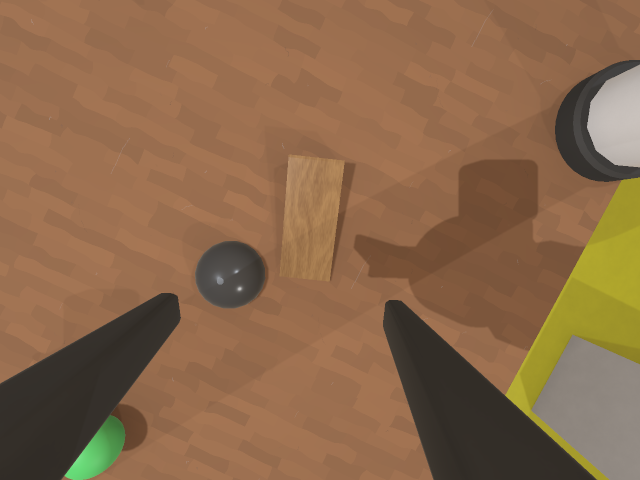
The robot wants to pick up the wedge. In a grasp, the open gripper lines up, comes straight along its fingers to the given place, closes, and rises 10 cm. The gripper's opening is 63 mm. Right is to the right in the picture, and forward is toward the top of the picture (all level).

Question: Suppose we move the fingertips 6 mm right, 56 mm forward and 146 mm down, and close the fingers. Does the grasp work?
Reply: Yes

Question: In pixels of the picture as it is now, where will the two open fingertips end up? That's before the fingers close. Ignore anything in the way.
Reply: (272, 184) and (350, 187)

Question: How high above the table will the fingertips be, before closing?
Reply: 9 mm

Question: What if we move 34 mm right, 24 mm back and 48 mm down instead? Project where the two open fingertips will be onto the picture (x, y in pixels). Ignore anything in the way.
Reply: (300, 327) and (430, 331)

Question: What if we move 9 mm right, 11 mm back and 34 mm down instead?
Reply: (238, 308) and (385, 312)

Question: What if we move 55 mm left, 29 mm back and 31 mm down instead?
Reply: (84, 353) and (235, 357)

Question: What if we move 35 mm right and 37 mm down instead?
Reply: (301, 282) and (444, 286)

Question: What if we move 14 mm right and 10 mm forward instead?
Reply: (225, 275) and (431, 281)
